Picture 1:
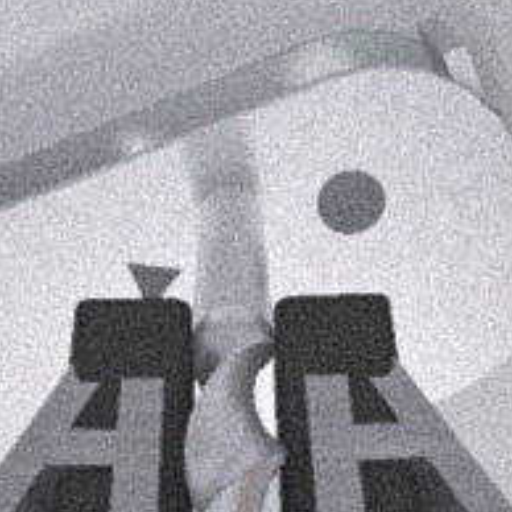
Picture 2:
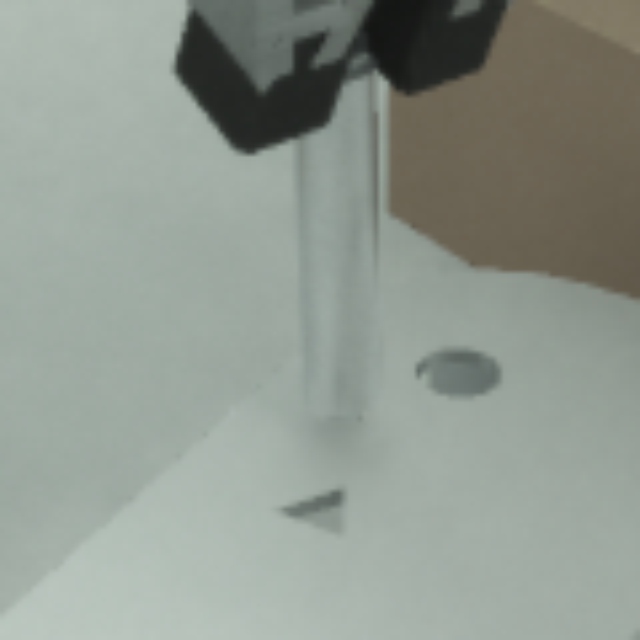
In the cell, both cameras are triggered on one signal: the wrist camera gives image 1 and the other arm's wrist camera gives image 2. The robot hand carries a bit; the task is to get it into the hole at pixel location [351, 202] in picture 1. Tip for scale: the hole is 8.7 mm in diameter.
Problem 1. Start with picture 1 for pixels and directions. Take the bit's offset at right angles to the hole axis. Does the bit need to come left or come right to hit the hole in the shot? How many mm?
Right, 14.9 mm
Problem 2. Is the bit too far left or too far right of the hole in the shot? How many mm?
Left, 14.9 mm
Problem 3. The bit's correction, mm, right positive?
14.9 mm
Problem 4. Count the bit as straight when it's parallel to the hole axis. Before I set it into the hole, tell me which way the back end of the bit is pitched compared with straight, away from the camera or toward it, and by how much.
Toward the camera by 2°
